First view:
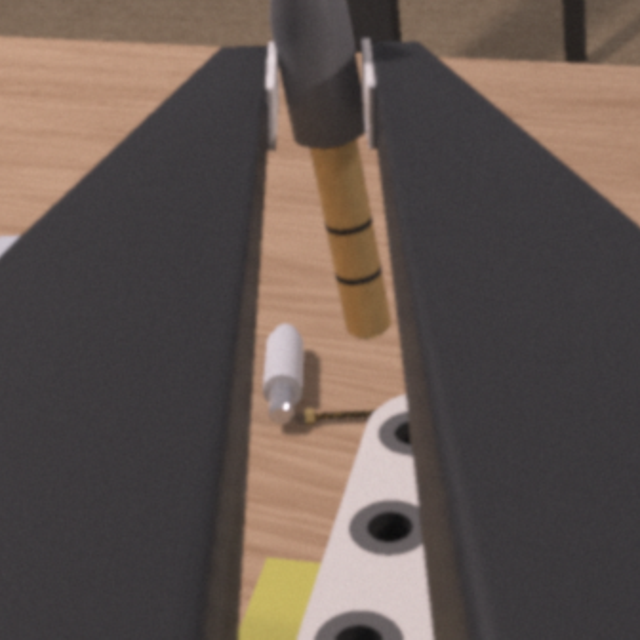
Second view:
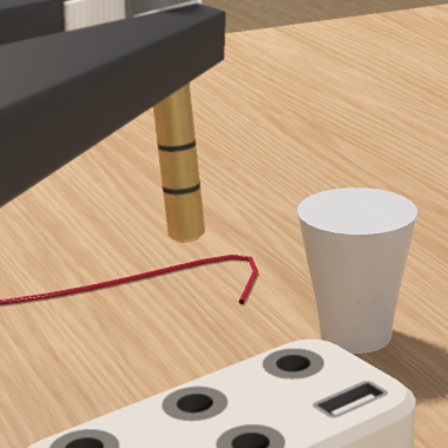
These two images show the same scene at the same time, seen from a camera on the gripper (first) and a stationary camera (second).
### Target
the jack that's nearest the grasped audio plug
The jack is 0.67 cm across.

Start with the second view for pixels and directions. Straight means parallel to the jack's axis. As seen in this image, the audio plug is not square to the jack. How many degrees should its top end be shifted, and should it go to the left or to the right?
3 degrees, to the right
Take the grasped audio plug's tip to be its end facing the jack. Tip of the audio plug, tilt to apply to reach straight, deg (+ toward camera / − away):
-3°
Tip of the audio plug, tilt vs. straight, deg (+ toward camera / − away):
3°
